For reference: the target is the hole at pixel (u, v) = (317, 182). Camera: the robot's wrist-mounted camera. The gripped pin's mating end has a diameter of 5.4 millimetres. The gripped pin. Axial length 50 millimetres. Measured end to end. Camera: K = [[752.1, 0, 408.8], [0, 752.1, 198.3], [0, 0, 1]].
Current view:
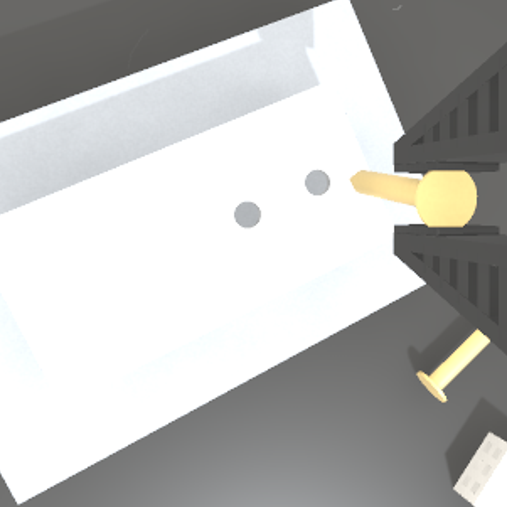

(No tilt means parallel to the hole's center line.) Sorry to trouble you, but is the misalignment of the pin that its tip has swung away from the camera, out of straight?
No
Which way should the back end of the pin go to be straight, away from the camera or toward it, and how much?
Toward the camera, 2 degrees.
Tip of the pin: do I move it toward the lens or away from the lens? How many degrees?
Away from the lens, 2°
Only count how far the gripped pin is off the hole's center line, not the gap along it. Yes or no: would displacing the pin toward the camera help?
Yes
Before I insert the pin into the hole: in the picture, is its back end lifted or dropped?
Dropped
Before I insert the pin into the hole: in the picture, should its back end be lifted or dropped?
Lifted
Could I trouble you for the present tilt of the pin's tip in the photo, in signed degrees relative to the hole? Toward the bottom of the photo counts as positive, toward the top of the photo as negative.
-5°
